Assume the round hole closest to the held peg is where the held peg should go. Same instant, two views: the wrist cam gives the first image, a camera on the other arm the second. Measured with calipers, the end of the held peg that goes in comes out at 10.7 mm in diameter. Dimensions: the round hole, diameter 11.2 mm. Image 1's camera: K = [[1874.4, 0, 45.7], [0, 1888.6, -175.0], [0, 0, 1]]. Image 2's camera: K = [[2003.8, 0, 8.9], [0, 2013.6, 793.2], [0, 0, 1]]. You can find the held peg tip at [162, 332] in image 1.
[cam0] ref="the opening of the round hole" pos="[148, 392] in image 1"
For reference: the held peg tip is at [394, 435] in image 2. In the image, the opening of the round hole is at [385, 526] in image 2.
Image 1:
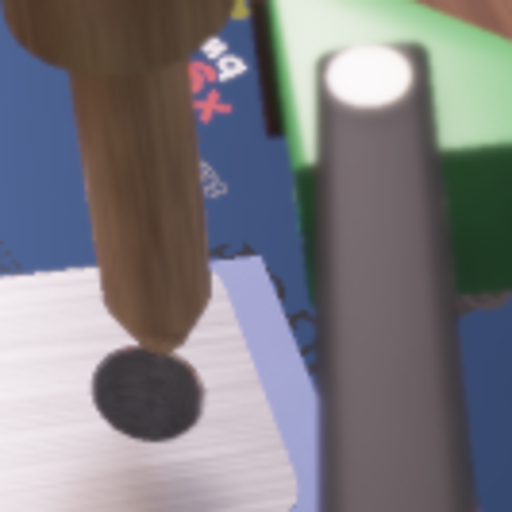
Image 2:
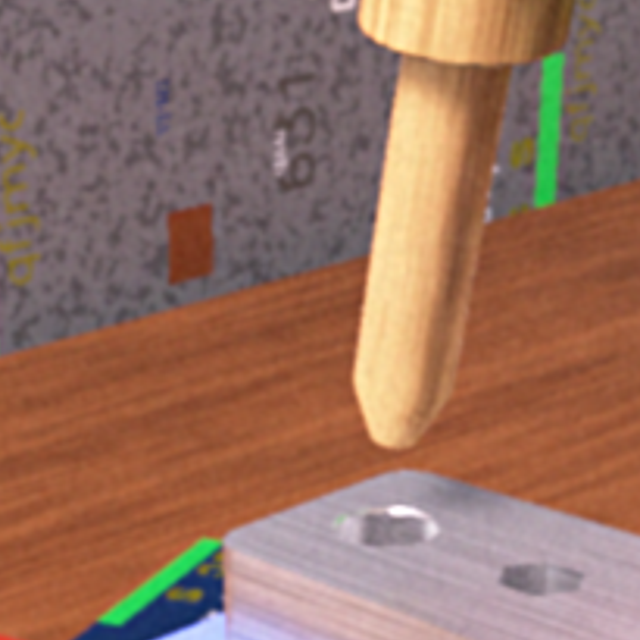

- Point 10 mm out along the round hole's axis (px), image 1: [161, 328]
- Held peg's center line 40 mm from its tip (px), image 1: [124, 32]
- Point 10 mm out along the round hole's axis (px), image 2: [387, 441]
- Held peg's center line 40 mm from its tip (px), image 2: [454, 74]
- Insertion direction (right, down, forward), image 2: [0.07, 0.88, 0.48]
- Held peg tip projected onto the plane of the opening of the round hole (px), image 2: [392, 525]
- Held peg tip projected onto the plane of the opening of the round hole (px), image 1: [148, 398]
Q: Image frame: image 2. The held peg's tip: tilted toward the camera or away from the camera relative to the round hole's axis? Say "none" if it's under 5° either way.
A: Away
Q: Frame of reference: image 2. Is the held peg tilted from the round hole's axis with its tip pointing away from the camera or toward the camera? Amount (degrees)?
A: Away, 10°
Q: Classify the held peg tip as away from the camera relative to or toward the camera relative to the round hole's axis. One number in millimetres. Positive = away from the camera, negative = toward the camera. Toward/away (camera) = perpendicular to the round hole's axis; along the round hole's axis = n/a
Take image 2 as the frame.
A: 0.5
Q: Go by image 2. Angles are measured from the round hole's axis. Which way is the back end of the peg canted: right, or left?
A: It's canted right.
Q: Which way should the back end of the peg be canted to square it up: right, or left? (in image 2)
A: It should be canted left.
